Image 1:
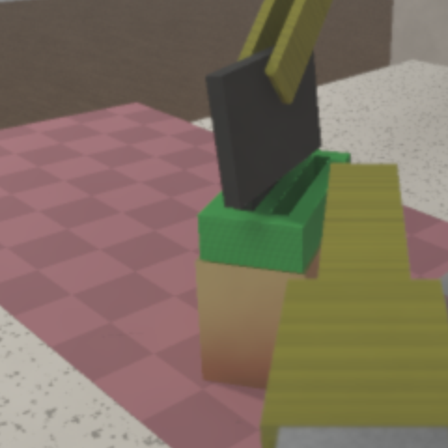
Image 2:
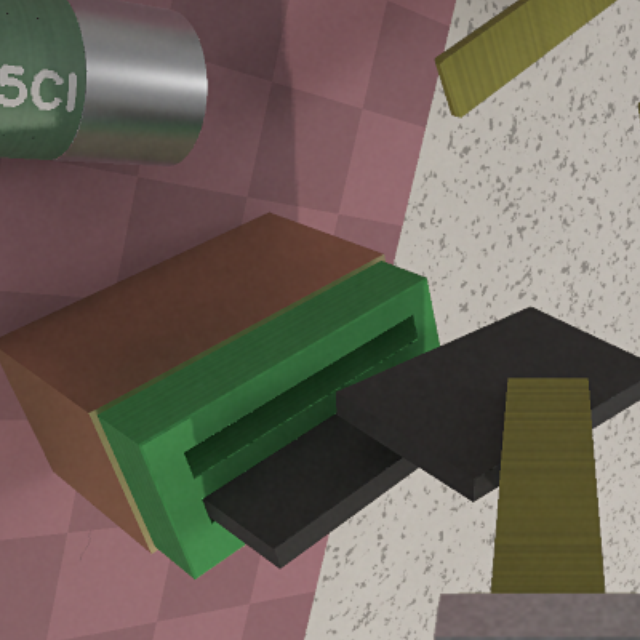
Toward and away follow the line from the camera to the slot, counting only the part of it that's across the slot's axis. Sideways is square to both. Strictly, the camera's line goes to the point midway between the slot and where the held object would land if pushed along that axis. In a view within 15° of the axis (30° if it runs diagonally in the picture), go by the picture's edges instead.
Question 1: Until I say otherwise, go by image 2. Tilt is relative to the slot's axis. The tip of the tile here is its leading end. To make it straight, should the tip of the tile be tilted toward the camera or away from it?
The tip should be tilted 5° away from the camera.
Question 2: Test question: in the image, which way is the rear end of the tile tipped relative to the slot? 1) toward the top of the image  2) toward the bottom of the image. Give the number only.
2
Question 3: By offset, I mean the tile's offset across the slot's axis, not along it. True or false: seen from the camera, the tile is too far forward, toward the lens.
False
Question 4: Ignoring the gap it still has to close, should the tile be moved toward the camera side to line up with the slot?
Yes
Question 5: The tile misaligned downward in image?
No
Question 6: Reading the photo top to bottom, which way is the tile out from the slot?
Toward the top
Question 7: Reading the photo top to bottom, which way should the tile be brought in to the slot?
Toward the bottom
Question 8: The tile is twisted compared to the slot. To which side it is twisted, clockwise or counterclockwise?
Clockwise
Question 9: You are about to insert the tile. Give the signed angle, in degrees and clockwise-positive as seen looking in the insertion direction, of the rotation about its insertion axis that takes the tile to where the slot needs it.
-10°
